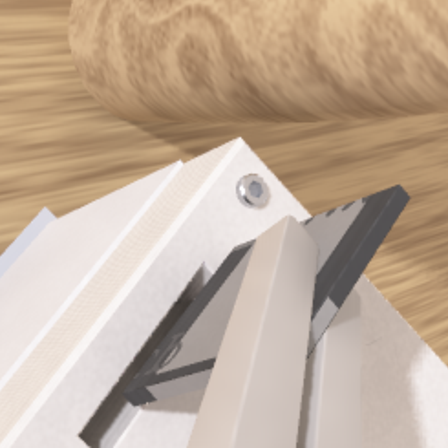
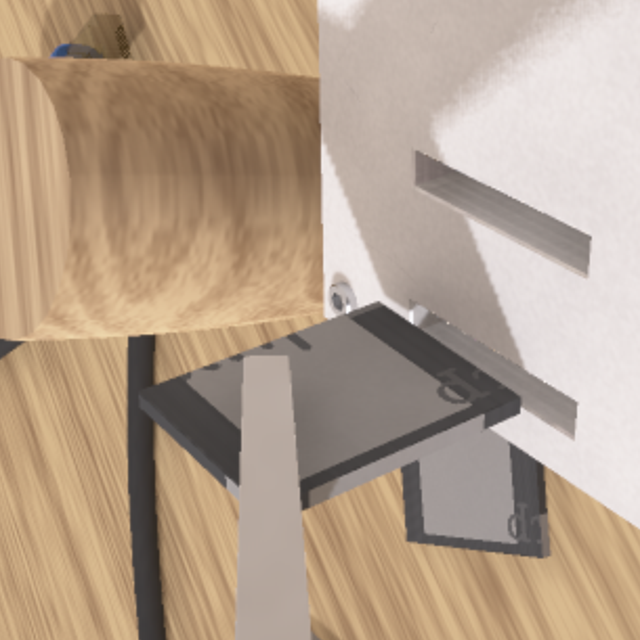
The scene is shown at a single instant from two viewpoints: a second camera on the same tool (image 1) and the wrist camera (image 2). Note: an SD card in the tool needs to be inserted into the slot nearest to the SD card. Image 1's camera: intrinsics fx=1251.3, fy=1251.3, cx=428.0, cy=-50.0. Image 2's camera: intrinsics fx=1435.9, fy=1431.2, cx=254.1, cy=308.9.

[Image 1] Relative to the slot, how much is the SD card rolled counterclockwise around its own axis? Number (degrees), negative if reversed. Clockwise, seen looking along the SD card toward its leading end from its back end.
-1.8
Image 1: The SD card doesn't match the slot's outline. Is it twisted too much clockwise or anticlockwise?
clockwise
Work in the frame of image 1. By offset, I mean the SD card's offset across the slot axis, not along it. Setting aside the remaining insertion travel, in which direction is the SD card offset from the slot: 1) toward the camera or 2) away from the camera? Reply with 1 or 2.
2
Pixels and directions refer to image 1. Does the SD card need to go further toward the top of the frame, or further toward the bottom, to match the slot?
Further toward the bottom
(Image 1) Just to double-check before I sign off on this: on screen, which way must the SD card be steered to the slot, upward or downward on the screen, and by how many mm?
Downward, 2.8 mm
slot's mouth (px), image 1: [158, 356]
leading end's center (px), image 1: [186, 322]
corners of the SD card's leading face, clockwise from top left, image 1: [233, 246], [244, 258], [132, 407], [120, 394]
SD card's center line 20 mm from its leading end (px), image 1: [287, 289]
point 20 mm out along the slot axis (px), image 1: [258, 325]
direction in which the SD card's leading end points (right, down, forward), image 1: [-0.68, 0.37, 0.63]
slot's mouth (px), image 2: [487, 365]
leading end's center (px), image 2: [447, 353]
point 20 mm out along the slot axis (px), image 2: [336, 429]
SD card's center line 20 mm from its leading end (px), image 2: [297, 415]
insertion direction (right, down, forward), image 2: [0.83, -0.30, 0.46]
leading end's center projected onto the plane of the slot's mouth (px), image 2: [458, 349]
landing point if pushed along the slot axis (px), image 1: [178, 324]
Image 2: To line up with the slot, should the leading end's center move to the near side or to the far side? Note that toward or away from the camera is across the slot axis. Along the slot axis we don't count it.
near side
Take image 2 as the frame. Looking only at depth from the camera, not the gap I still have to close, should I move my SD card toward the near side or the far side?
Toward the near side.
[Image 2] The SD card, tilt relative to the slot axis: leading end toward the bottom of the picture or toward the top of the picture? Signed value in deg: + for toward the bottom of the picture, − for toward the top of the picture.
0.0
